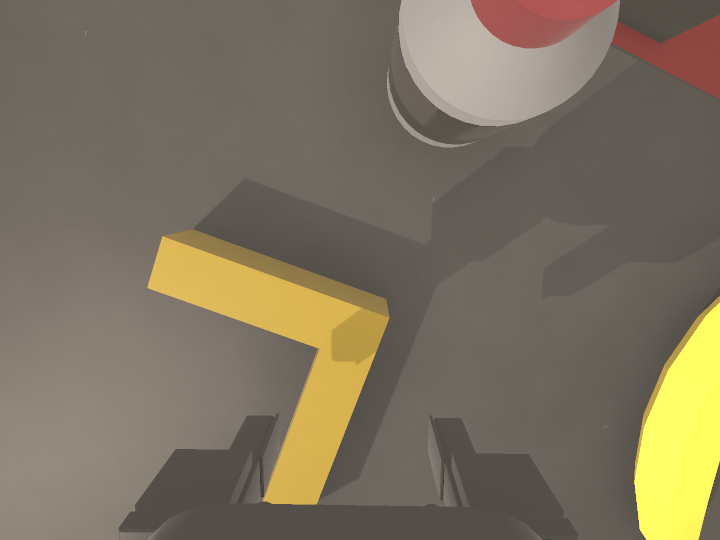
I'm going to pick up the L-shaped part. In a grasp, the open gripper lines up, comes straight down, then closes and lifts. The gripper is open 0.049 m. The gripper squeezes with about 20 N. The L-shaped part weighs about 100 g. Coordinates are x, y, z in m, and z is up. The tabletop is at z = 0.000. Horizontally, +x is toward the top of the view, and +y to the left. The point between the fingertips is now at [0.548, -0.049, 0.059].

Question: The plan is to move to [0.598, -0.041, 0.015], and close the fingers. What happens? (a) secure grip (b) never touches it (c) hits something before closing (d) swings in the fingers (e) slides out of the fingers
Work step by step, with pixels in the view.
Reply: Open fingertips: [276, 259] and [396, 260]
Their height above the table: 0.015 m
Way in: a finger hits the L-shaped part at [268, 273].
Answer: c

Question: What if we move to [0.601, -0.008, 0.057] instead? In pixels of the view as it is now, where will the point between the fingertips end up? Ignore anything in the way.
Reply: [224, 271]
